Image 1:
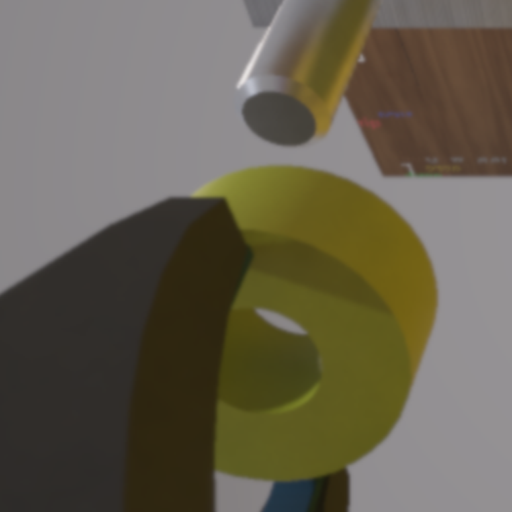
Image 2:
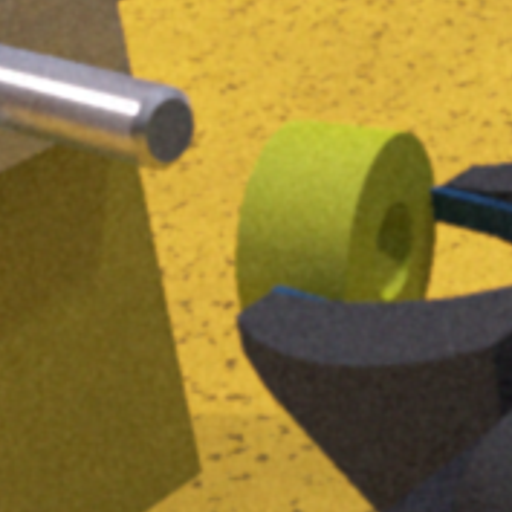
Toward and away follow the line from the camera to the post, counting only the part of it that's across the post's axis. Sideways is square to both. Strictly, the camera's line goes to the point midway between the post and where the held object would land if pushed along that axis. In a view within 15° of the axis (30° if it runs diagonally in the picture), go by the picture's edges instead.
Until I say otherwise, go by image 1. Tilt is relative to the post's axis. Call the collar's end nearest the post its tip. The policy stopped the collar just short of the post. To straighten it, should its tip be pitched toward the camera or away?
Its tip should be pitched toward the camera.

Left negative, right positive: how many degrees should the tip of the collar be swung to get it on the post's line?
-6°

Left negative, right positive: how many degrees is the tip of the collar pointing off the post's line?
6°

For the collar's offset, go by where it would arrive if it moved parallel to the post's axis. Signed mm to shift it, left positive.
8.1 mm

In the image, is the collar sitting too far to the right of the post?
Yes

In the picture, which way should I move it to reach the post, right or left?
left
